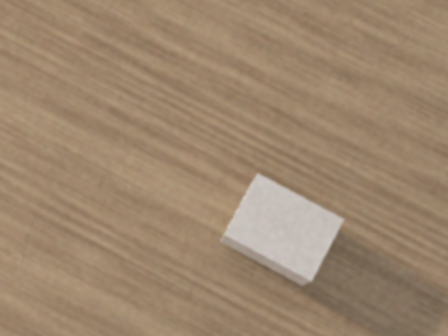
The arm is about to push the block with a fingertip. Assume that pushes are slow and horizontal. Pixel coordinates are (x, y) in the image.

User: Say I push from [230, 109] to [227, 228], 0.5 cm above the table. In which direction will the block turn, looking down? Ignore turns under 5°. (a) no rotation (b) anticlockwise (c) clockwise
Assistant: b
